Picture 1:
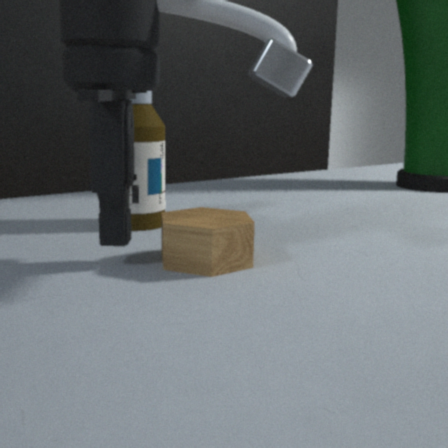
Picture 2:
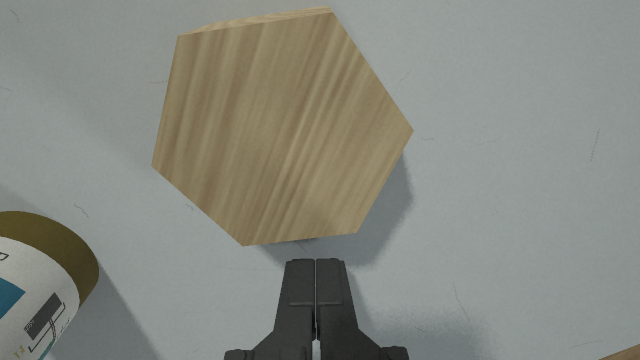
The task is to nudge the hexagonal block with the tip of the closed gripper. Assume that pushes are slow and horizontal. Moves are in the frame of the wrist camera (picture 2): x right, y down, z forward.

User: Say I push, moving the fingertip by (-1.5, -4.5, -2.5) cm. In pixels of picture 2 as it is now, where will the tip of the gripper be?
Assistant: (264, 155)

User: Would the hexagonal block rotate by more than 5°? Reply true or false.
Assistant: true
